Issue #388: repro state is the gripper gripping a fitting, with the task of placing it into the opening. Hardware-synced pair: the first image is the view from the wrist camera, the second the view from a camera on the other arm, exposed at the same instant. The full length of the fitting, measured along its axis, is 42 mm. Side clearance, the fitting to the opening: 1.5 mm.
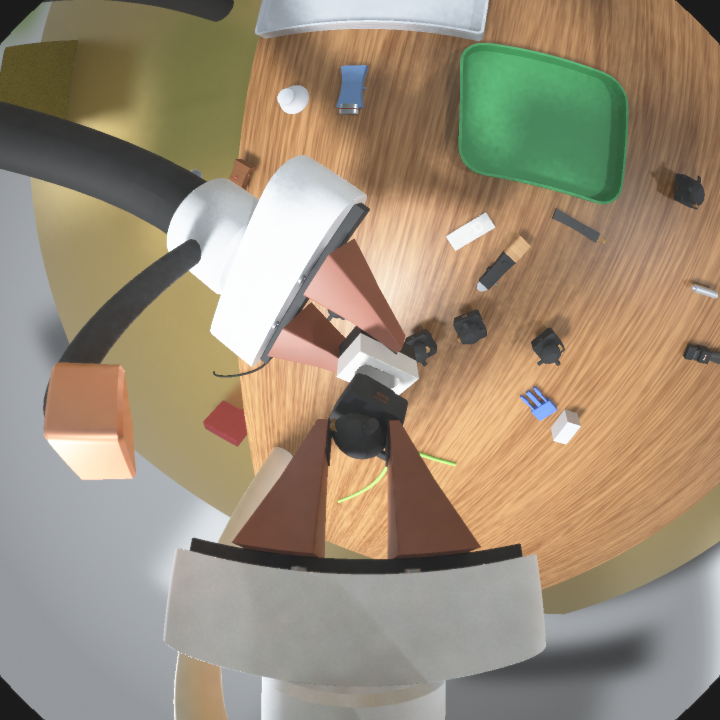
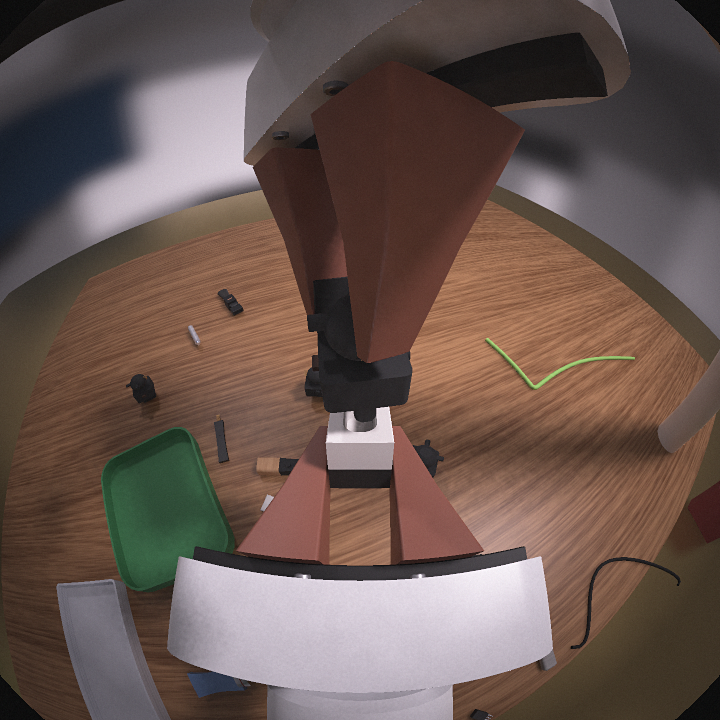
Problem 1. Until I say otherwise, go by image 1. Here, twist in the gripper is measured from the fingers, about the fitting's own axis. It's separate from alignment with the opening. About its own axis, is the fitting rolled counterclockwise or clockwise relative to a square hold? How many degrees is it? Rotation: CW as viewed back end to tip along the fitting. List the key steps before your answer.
Across its tip, its midline runs from [359, 376] to [393, 397]
Square in the fingers, that would run from [356, 383] to [396, 391]
So it's rolled about 26° clockwise
So: 26 degrees clockwise

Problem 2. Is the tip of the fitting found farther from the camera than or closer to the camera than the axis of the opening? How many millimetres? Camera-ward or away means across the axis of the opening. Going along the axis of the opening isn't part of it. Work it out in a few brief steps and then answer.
Image 1: tip at [376, 387], opening at [378, 378]
Image 2: tip at [362, 399], opening at [359, 410]
Let g be the gap along the axis, d the offset away from image 1's camera, and s the offset to the right in image 1
s ≈ -1.0 mm
In image 1 it looks 4.4 mm out along the axis: 0.77 g + 0.64 d = 4.4
In image 2 it looks 0.8 mm across the axis (right is positive): 0.8 d - 0.6 s = 0.8
Solving: g = 5.5 mm, d = 0.3 mm
So: 0.3 mm farther

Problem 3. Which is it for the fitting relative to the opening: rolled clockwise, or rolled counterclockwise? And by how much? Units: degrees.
7 degrees counterclockwise

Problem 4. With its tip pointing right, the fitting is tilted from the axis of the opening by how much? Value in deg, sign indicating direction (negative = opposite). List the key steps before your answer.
Tip at [376, 387]
30 mm back along its center line: [360, 430]
If it were straight, that would be at [378, 439]
The difference has a component of 16.6 px left
At about 2.28 px/mm, that's 16.6 / 2.28 = 7.3 mm
Its back end leans asin(7.3 / 30) = 14° that way, so its tip points right
So: +14

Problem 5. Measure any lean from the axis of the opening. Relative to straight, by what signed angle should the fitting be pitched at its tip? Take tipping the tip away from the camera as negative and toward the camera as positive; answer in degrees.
+12°
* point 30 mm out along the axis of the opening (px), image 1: [379, 428]
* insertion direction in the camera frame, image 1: [0.01, -0.73, 0.69]
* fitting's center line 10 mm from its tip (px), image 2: [361, 380]
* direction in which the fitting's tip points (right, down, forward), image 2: [0.02, 0.73, 0.69]
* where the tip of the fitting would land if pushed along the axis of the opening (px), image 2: [362, 411]
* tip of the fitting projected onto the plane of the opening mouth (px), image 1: [376, 378]
